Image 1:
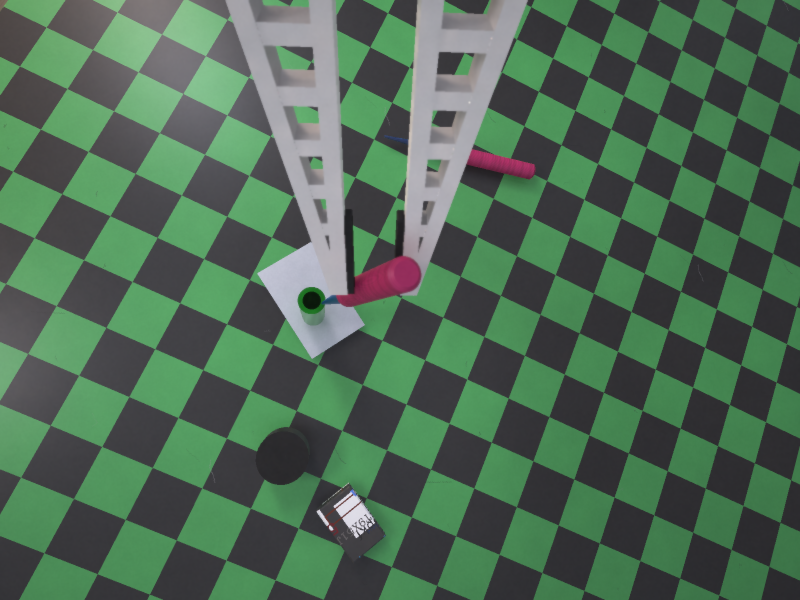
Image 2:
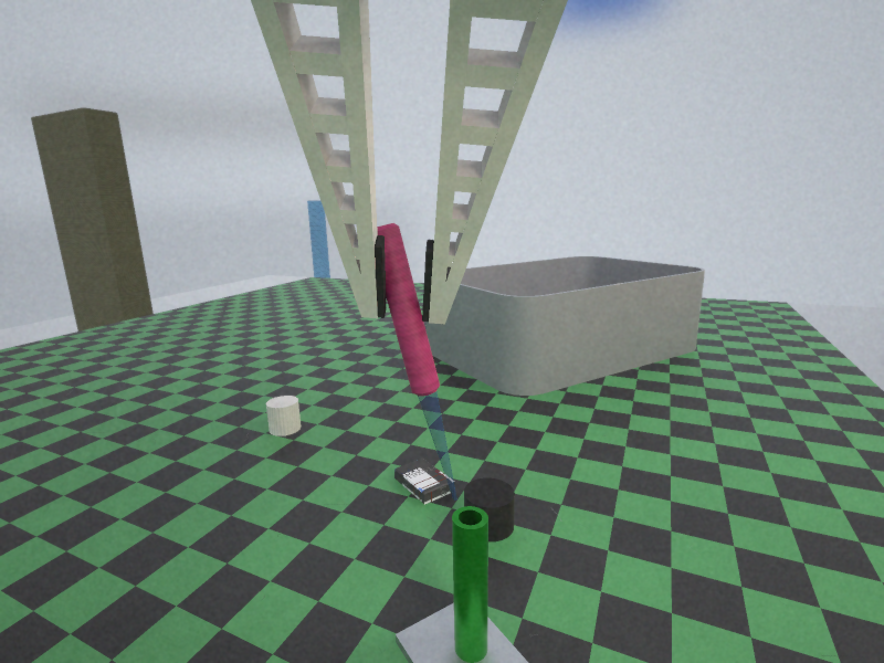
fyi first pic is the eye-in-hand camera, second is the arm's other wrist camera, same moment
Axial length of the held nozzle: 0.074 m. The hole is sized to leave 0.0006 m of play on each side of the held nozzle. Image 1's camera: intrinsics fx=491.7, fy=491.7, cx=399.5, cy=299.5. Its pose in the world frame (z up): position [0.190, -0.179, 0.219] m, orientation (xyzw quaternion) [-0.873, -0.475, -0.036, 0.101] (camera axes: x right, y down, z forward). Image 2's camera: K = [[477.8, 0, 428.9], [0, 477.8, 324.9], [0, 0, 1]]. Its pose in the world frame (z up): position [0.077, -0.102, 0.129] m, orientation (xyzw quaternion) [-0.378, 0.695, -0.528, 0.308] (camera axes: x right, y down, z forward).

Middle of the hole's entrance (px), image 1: (311,300)
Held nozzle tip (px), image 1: (322,303)
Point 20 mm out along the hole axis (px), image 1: (310,291)
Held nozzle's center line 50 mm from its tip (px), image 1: (368,286)
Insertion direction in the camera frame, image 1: [-0.16, 0.14, 0.98]
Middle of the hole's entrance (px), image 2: (470,517)
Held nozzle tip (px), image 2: (455,499)
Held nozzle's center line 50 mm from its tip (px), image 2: (408,322)
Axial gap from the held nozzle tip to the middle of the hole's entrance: 4.4 mm
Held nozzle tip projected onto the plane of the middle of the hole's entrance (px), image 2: (455,513)
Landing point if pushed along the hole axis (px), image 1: (322,304)
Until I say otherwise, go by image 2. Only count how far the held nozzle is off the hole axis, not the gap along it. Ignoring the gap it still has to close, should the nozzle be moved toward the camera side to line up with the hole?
Yes
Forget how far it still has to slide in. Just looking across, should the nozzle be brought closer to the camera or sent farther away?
closer
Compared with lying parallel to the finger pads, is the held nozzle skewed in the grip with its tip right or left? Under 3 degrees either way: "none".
Right
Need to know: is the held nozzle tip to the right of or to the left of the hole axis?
Left
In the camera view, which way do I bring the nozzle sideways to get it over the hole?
To the right
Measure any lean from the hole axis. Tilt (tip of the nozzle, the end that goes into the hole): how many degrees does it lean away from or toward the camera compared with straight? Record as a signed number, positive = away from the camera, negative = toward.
-2.5°
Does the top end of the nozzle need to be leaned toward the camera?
Yes
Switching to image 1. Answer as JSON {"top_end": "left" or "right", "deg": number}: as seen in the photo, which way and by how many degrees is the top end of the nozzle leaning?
{"top_end": "right", "deg": 12.6}
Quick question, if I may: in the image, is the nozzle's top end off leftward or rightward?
It is off 12.6° rightward.
